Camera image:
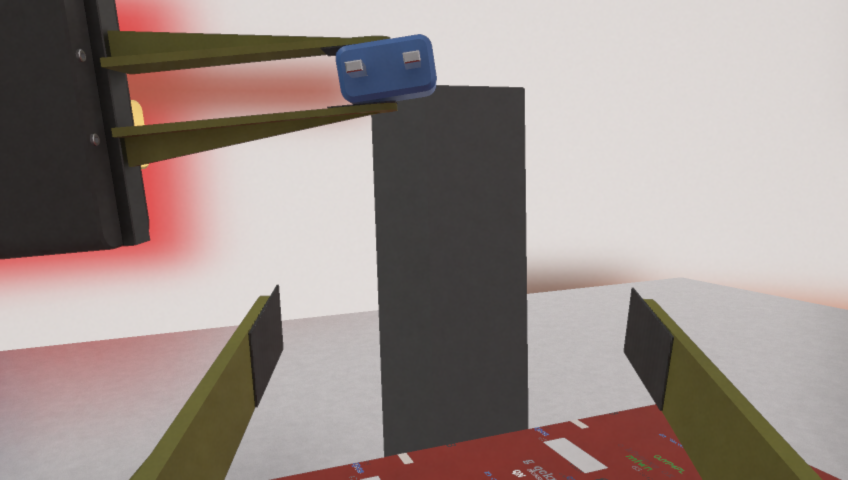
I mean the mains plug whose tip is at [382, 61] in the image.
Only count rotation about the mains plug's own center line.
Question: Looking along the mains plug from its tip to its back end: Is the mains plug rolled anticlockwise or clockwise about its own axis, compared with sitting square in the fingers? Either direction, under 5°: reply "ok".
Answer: ok
